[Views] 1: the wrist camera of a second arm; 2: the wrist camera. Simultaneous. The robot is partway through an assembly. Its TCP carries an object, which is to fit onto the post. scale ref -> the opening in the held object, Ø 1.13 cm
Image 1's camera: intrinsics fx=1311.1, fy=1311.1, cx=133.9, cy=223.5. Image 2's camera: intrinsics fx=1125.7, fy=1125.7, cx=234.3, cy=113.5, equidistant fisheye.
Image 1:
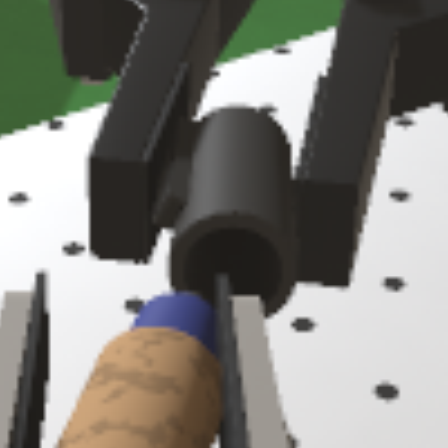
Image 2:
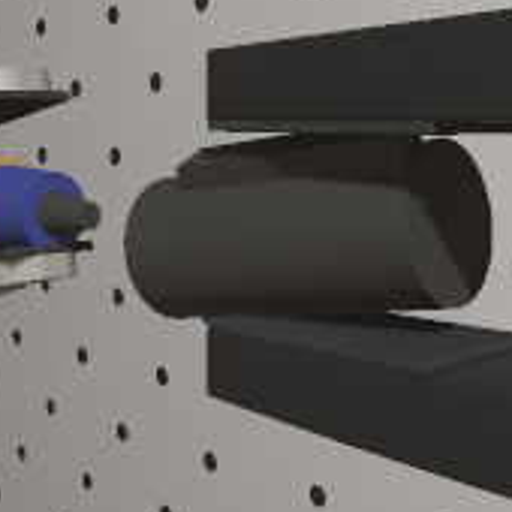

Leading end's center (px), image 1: (232, 271)
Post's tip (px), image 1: (191, 303)
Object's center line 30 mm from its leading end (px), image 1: (236, 166)
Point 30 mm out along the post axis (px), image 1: (235, 187)
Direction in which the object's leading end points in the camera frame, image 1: [-0.08, 0.44, -0.90]
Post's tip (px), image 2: (90, 216)
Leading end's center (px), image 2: (174, 248)
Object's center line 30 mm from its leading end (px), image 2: (417, 226)
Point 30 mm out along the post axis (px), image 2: (306, 236)
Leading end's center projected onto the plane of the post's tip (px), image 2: (102, 239)
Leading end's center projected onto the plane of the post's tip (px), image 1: (216, 320)

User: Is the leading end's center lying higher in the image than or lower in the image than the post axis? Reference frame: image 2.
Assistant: Lower

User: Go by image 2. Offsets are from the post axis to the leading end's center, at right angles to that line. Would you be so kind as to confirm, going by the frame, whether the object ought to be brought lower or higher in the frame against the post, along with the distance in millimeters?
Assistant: Higher, 2.4 mm

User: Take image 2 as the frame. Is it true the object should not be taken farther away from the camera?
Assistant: Yes

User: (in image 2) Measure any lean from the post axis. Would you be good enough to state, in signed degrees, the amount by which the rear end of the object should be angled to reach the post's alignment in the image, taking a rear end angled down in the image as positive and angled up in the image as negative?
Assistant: +8°
